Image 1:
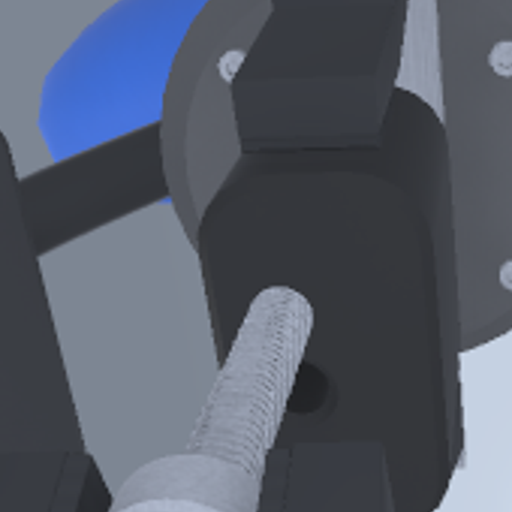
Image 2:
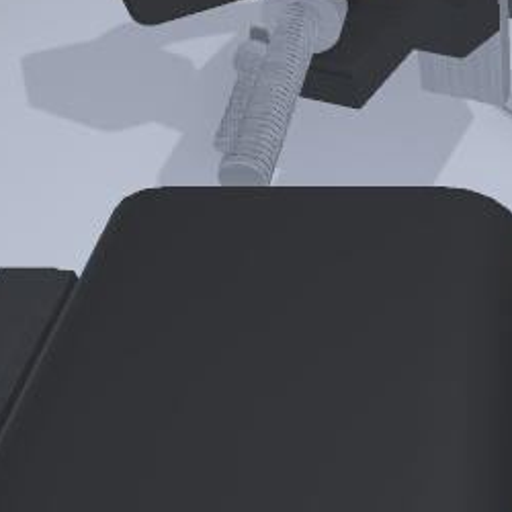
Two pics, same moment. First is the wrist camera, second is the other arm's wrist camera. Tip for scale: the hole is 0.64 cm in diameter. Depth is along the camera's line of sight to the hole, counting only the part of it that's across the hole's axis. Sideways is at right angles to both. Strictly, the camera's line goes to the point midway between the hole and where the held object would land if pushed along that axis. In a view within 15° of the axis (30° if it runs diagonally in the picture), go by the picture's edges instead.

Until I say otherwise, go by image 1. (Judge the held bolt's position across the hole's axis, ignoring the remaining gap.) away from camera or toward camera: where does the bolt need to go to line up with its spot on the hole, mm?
away from camera, 13.5 mm
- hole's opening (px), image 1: [297, 392]
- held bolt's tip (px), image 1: [282, 314]
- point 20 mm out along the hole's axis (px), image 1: [264, 496]
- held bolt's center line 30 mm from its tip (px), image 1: [211, 492]
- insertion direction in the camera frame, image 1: [-0.01, -0.50, 0.87]
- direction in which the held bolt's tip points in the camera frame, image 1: [-0.01, -0.50, 0.87]
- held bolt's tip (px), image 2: [242, 181]
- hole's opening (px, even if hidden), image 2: [344, 235]
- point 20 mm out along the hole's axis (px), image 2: [371, 116]
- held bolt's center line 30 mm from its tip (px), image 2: [295, 36]
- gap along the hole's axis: 10.6 mm
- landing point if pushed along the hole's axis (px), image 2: [218, 248]
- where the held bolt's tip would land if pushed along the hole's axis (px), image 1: [299, 270]

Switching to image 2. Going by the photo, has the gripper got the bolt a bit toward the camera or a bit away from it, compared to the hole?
A bit away from the camera, 7.4 mm.

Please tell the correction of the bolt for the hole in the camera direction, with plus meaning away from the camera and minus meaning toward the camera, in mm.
-7.4 mm
